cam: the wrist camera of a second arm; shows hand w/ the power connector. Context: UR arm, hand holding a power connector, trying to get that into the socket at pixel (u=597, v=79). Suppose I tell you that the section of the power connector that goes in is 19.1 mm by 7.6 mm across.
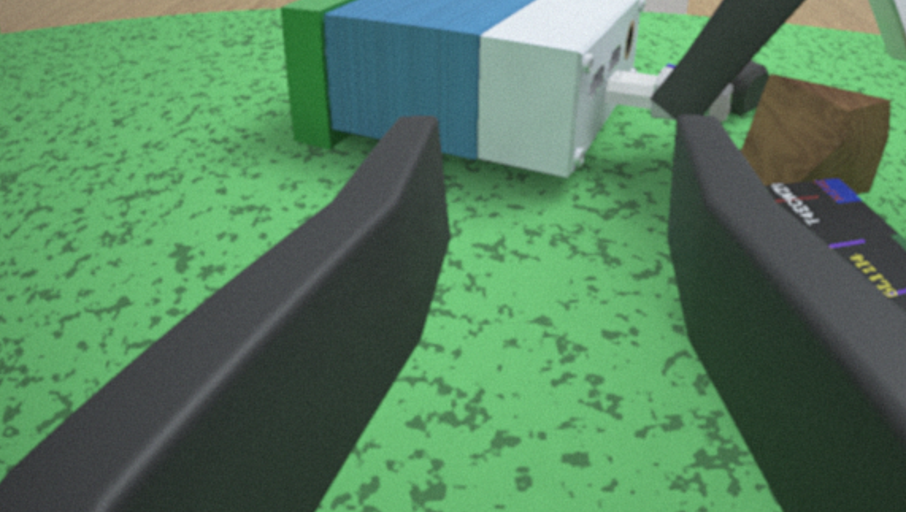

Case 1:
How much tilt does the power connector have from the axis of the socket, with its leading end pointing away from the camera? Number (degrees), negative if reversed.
+1
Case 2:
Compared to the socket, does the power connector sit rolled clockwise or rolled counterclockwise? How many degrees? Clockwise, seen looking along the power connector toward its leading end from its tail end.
clockwise, 3°
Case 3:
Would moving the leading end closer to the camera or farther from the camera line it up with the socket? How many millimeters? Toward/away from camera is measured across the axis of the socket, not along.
Hard to tell from this view: probably between 18 mm closer and 6 mm closer. A closer look or another angle would help.
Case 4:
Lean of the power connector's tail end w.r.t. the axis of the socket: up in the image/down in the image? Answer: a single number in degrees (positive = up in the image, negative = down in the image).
+3
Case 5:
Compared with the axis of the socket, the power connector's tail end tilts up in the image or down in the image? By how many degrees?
up, 3°
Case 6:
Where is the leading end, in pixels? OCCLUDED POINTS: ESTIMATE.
x=611, y=84
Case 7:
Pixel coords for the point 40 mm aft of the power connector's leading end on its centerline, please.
x=719, y=100
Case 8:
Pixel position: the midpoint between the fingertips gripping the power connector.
x=675, y=108
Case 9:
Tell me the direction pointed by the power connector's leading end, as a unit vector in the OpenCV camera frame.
[-0.96, -0.17, 0.23]
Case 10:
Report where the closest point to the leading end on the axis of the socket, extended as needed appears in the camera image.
x=604, y=81
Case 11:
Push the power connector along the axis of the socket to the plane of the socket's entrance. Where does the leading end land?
x=604, y=83
